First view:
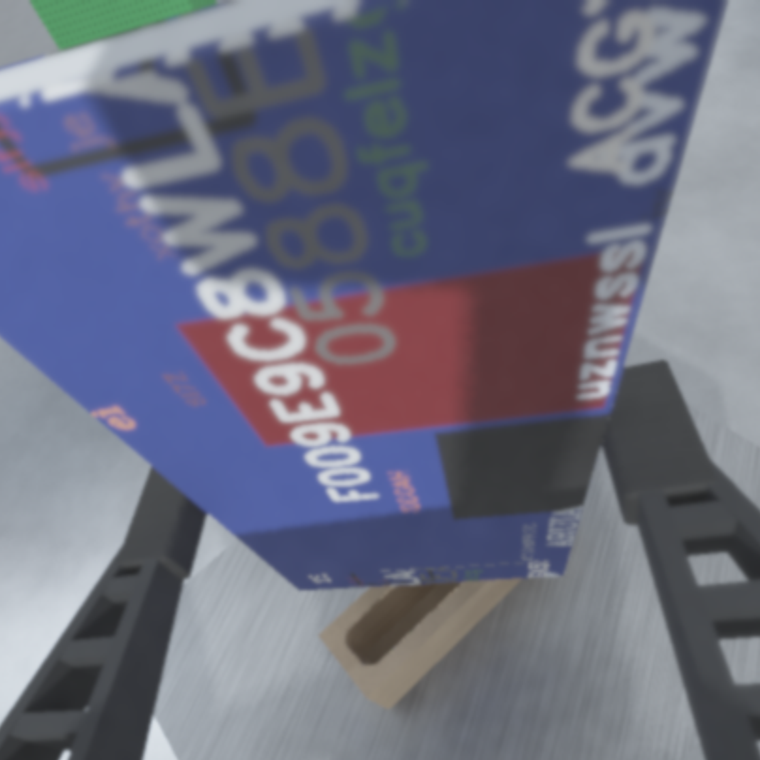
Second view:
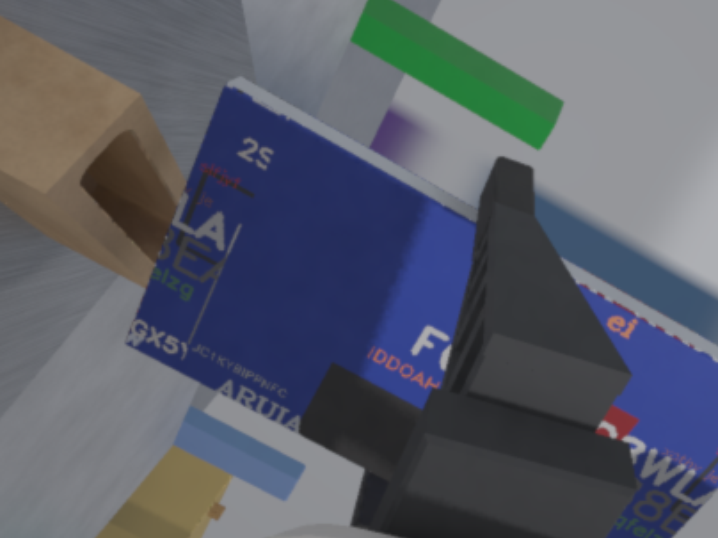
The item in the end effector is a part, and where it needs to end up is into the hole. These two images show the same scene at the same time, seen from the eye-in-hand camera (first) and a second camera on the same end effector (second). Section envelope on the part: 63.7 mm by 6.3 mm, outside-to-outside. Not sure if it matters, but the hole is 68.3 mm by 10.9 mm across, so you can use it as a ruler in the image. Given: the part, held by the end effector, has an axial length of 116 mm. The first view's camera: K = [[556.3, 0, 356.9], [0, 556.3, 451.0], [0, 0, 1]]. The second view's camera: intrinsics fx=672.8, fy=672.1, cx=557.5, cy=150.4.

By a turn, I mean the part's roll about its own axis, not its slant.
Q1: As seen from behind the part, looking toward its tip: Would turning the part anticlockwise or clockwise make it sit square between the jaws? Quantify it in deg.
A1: anticlockwise, 1 degree
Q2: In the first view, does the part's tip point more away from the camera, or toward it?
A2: away
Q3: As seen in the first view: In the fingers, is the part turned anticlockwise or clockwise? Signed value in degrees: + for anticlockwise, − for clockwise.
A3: -1
